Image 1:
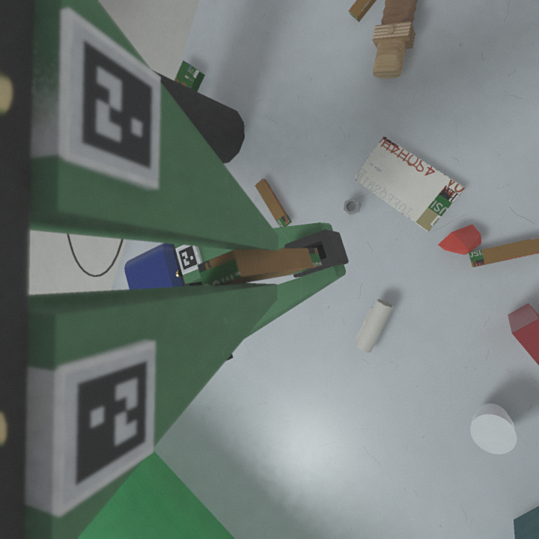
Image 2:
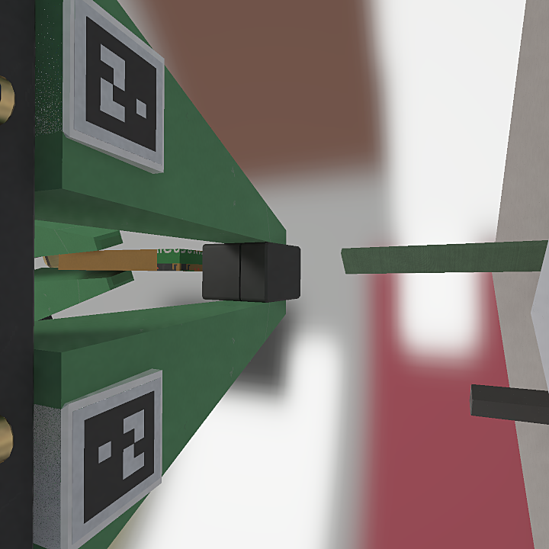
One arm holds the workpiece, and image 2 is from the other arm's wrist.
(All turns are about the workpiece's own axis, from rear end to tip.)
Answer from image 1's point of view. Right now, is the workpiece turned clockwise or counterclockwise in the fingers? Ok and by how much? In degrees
counterclockwise, 19°
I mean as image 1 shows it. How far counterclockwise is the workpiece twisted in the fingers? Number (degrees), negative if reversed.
19
